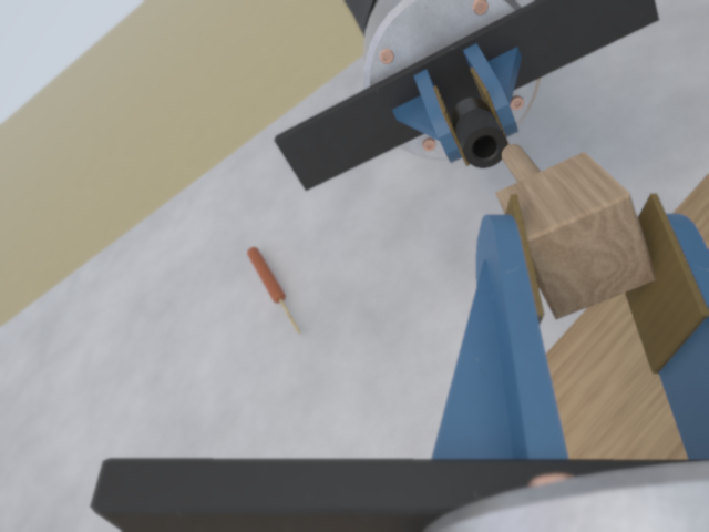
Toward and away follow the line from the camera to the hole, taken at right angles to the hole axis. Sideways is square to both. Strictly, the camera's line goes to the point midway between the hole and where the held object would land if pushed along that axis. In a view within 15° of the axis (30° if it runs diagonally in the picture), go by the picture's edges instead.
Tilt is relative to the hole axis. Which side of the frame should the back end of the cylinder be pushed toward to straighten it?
Left

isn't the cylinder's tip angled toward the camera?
no

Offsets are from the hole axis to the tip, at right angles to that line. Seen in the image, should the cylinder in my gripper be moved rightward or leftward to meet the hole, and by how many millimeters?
Leftward, 5 mm

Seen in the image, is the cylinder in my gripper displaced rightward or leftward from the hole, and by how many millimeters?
Rightward, 5 mm

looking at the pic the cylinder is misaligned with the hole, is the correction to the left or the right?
to the left
